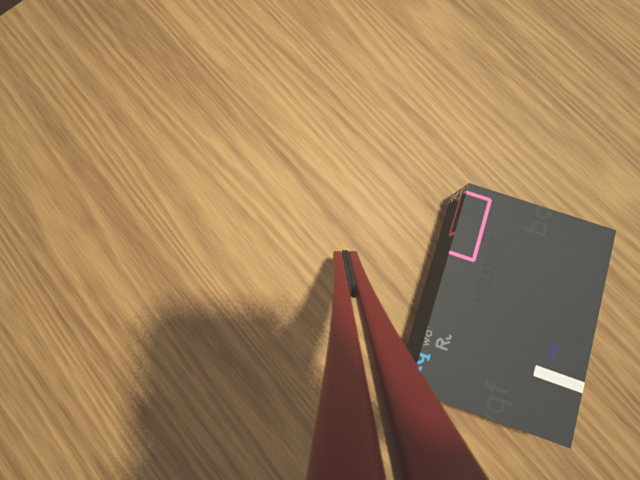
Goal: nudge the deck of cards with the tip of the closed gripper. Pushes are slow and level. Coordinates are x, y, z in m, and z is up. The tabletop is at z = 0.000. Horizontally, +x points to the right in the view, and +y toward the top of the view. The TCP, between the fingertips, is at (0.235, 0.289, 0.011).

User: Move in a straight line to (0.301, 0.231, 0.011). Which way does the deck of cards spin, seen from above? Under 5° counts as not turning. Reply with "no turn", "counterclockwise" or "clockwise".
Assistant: counterclockwise
